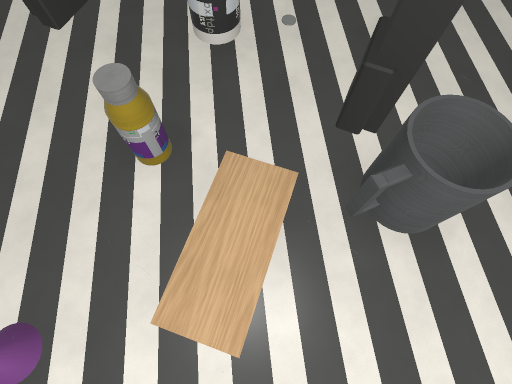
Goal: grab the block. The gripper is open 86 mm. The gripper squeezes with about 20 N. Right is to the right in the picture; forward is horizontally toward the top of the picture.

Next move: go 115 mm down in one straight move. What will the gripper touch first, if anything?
Nothing
